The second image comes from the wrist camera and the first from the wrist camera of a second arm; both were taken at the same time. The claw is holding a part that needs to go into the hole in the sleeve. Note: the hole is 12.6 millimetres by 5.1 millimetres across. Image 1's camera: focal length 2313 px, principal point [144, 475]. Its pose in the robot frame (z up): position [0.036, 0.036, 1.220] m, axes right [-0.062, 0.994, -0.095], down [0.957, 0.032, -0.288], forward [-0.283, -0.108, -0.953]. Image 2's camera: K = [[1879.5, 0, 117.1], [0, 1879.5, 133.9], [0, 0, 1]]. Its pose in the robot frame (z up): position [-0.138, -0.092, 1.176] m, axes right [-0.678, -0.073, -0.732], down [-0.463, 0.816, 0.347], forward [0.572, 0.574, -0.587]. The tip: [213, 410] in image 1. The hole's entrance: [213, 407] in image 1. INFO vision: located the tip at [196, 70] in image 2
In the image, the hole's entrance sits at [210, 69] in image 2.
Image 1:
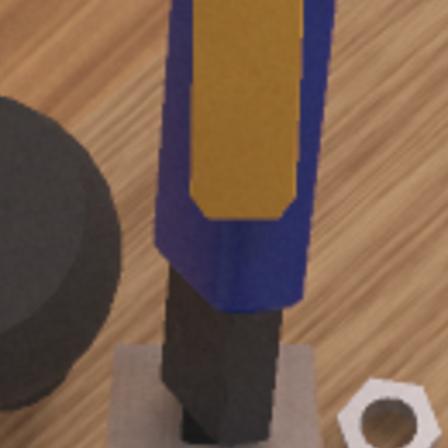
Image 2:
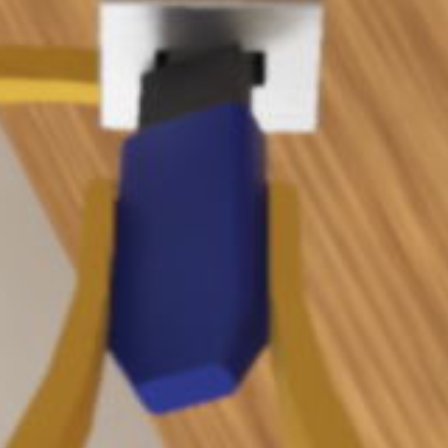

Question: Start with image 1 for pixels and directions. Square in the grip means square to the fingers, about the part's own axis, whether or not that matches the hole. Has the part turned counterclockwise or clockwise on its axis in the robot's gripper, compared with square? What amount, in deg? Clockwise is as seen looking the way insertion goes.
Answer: Counterclockwise, 24.5 degrees

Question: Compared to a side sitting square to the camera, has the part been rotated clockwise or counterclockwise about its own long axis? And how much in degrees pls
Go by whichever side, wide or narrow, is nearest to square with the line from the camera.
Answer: Counterclockwise, 26.7 degrees

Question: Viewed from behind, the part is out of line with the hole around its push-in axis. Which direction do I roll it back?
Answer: Clockwise

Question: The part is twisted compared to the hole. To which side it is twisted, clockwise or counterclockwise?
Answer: Counterclockwise

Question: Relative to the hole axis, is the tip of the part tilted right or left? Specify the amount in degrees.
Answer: Left, 4.2 degrees

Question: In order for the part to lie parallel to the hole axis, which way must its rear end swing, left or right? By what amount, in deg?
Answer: Left, 4.2 degrees

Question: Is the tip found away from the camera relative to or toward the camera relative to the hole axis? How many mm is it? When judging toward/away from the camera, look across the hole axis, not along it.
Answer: Toward, 2 mm

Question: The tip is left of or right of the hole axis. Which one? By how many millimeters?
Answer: 0 mm
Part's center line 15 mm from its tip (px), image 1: [229, 238]
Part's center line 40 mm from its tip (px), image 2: [187, 333]
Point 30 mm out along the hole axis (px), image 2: [209, 240]
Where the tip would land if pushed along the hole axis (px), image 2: [196, 68]
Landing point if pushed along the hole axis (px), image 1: [213, 416]
